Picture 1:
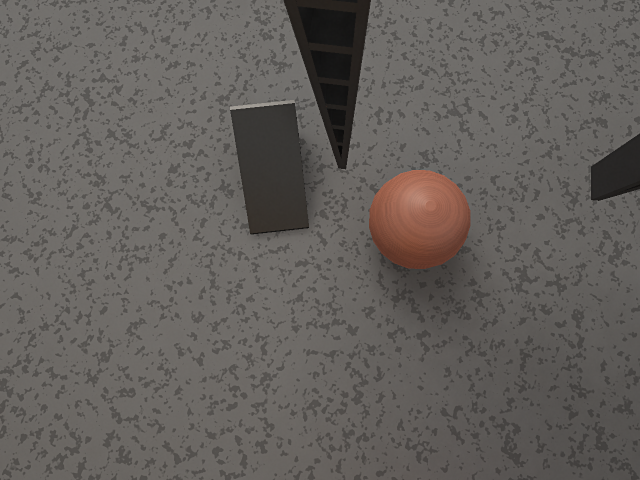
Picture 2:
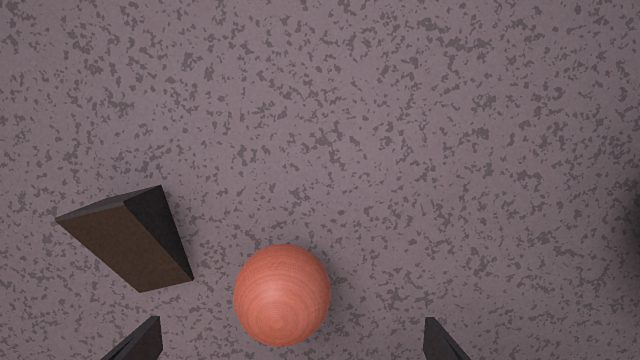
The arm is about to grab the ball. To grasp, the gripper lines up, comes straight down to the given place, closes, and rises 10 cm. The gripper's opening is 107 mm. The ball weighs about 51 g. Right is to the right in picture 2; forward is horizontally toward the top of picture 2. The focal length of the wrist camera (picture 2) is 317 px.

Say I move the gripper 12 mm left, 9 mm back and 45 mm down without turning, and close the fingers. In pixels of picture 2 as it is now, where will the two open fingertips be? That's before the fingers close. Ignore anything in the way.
[181, 293] and [375, 294]

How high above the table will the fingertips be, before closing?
33 mm

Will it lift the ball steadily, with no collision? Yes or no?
Yes

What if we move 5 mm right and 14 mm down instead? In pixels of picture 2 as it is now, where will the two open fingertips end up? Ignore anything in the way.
[187, 311] and [424, 312]

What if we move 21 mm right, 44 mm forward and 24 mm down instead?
[224, 211] and [459, 212]

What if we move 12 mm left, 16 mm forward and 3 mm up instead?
[123, 300] and [398, 301]

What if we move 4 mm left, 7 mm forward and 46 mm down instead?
[194, 265] and [390, 266]
